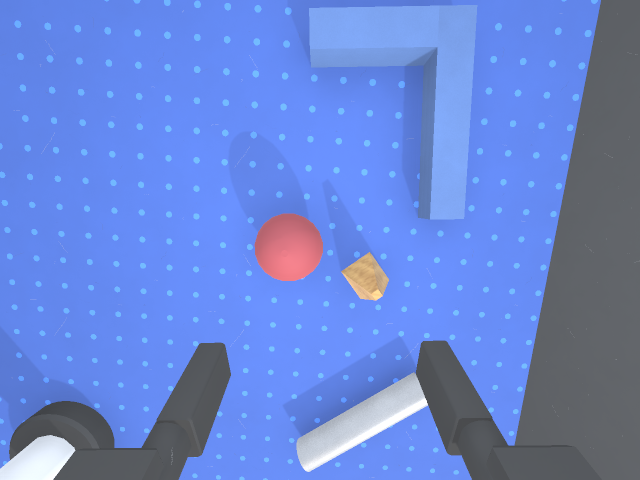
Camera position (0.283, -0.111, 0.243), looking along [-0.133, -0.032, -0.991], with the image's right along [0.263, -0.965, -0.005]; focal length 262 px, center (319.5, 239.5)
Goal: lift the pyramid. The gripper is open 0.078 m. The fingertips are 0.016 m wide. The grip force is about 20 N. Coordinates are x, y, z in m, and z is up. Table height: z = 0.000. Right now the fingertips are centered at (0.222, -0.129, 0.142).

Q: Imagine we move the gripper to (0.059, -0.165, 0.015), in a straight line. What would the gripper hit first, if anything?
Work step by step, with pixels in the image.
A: Path of the gripper's tip: (323, 358) to (314, 441)
Height above the table: 0.142 m to 0.015 m
After 0.187 m, a finger hits the solid steel rod at (357, 442).
Answer: The solid steel rod
